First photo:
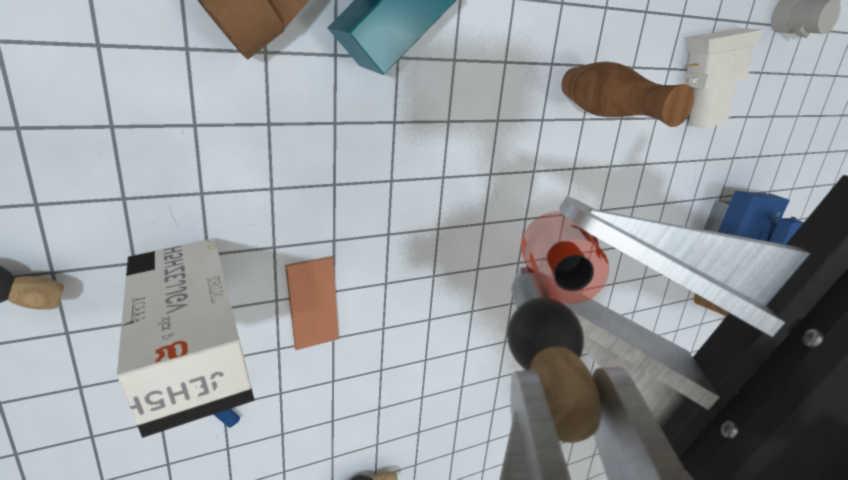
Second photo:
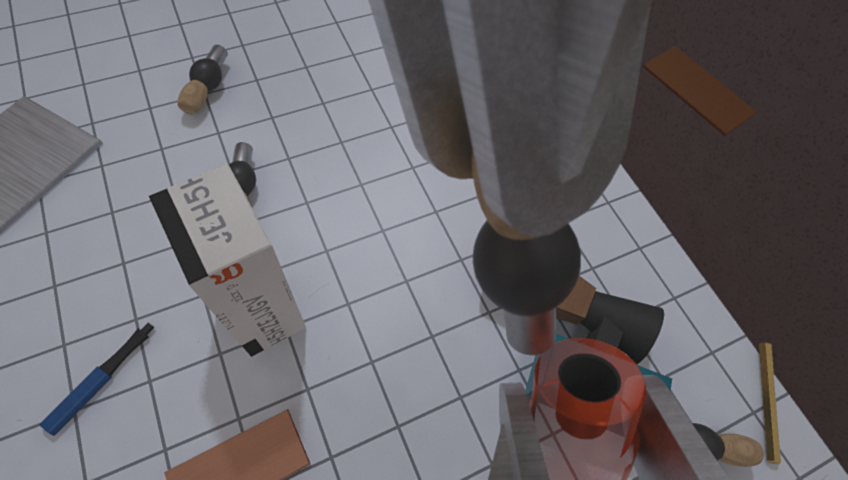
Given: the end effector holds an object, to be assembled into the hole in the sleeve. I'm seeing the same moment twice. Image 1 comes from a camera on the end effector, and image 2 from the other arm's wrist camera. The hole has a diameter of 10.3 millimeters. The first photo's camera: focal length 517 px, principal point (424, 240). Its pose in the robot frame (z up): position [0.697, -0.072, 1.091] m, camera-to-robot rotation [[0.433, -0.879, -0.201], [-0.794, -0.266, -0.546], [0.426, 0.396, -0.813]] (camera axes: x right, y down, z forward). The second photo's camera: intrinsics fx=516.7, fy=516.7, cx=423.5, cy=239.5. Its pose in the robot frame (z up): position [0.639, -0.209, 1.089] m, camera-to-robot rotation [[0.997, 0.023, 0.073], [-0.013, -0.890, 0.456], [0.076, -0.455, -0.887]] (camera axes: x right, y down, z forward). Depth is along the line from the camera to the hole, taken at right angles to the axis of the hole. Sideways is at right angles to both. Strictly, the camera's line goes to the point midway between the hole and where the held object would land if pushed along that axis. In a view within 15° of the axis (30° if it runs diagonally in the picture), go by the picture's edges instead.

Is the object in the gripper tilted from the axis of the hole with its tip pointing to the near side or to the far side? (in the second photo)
far side

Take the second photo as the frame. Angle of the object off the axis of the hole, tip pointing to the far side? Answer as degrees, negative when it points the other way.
8

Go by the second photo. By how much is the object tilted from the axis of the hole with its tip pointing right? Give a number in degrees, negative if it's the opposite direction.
5

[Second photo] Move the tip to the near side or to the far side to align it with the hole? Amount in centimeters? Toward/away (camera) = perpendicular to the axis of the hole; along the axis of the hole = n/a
near side, 0.6 cm

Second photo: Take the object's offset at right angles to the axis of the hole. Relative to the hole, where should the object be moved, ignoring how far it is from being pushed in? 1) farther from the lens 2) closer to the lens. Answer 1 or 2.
2

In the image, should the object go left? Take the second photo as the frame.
No

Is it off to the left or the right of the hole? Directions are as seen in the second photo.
left
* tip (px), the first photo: (528, 286)
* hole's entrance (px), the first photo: (573, 273)
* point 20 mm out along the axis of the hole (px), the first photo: (593, 306)
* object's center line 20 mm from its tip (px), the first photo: (543, 331)
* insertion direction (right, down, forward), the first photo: [0.03, -0.35, 0.94]
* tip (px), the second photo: (531, 335)
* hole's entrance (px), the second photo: (589, 376)
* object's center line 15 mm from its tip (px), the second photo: (527, 286)
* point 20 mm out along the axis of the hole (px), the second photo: (604, 298)
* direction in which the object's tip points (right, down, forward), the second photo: [0.18, 0.72, 0.67]
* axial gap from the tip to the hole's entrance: 0.1 cm
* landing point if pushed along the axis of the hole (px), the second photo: (530, 340)
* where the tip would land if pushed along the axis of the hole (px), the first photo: (527, 284)

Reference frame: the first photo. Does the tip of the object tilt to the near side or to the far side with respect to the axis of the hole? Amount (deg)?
near side, 9°
